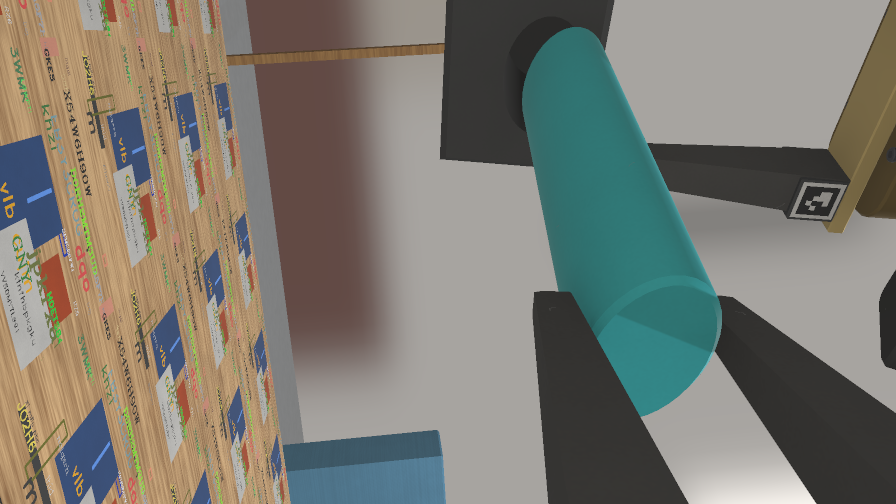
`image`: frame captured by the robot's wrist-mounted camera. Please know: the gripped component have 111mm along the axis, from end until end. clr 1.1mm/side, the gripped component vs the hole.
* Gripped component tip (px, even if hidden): [562, 86]
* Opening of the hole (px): [544, 79]
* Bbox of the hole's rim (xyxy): [502, 16, 587, 135]
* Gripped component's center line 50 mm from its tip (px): [590, 175]
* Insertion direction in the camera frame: [0.08, -0.61, 0.79]
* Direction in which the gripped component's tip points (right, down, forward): [-0.01, -0.63, 0.77]
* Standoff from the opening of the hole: 10.4 mm
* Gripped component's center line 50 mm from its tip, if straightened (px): [572, 171]
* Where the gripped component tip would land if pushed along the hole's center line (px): [561, 72]
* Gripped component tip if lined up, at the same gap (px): [545, 93]

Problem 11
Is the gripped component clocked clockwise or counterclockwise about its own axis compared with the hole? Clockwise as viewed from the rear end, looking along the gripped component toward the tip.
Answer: Clockwise

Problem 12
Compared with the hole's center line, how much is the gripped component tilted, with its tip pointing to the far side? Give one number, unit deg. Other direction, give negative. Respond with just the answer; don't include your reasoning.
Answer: -2

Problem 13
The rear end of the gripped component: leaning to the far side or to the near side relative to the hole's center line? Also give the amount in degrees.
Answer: Far side, 2°

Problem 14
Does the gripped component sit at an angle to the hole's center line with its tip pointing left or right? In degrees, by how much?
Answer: Left, 5°

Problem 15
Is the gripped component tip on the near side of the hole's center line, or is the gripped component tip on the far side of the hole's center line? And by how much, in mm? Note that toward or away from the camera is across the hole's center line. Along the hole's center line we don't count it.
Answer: Near side, 1.5 mm

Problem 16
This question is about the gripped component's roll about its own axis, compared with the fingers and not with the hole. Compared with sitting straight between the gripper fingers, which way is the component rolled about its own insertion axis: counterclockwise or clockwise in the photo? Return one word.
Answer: clockwise

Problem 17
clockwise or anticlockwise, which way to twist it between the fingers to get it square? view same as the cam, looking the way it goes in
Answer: anticlockwise
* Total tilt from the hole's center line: 6°
